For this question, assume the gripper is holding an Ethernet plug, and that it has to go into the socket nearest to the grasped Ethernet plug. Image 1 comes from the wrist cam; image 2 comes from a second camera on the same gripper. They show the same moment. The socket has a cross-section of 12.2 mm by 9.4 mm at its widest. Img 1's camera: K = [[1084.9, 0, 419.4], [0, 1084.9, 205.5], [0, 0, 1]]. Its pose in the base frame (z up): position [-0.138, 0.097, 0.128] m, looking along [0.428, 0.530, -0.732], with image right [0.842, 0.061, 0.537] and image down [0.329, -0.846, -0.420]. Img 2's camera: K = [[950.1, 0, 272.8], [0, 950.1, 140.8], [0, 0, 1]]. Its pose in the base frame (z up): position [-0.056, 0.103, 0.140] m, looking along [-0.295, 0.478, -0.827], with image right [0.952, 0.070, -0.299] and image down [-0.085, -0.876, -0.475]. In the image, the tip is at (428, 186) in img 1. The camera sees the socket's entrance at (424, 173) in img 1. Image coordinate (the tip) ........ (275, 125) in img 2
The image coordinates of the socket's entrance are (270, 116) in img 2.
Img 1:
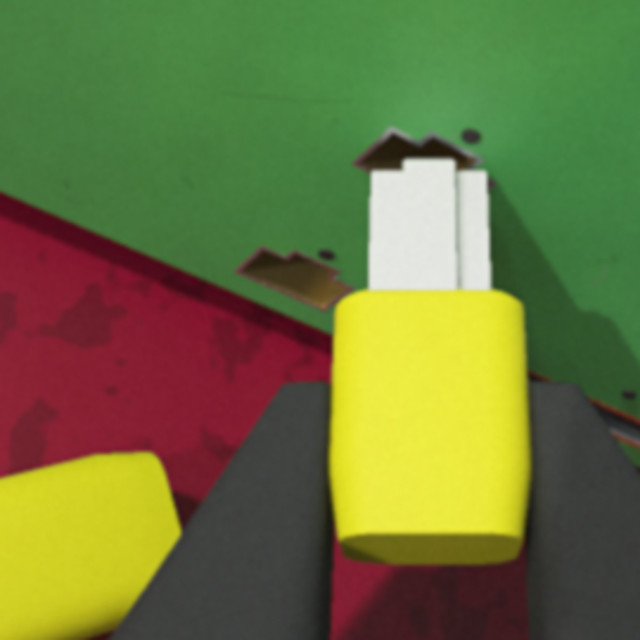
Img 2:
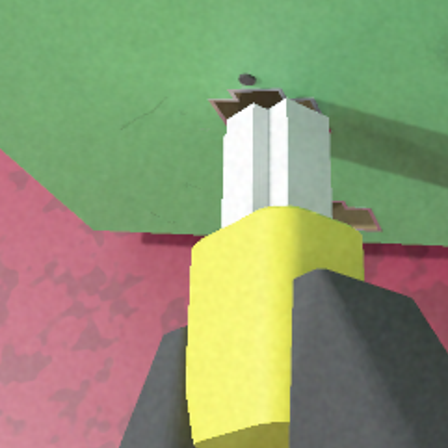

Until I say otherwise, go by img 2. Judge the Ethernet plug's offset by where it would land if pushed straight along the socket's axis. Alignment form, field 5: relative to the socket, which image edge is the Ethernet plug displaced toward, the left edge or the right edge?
Right edge
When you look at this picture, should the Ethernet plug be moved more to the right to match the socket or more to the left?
left
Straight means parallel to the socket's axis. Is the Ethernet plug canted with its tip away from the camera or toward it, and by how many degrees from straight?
Tip away from the camera, 4°
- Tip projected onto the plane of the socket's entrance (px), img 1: (430, 177)
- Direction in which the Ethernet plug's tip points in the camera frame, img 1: [0.00, -0.87, 0.50]
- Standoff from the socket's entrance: 1.3 mm
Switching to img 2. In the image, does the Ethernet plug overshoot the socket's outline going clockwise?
No.
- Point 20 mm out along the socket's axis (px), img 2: (240, 271)
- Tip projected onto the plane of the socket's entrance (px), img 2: (277, 116)
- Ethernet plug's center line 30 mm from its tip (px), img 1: (430, 469)
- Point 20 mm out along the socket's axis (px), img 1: (393, 340)
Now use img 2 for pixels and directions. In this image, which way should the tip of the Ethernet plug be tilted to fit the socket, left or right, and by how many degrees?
Right, 9 degrees
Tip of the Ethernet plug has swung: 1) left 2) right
1
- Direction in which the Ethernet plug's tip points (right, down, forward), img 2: [0.00, -0.87, 0.50]
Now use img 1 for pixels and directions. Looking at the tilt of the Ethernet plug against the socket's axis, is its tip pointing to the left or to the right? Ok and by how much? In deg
Left, 9°
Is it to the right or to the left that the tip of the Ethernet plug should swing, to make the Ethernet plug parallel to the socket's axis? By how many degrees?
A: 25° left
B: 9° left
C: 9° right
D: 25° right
C
